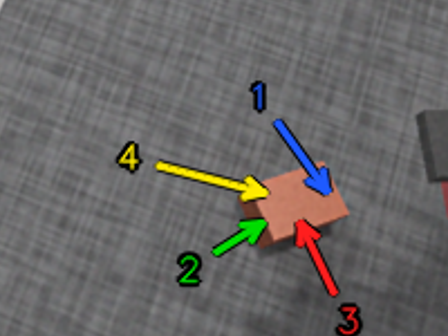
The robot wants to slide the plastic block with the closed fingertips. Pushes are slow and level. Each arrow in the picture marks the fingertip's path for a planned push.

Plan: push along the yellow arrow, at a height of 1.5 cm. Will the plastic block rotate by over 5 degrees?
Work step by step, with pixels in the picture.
The push goes from (159, 165) to (263, 192).
In the picture, it goes mostly right.
The center of mass is at (291, 205). Projected to the push's height, it's at (295, 202).
The push's line passes through the center of mass.
Pushing right, through the center of mass, slides it with almost no turn.
Answer: No.
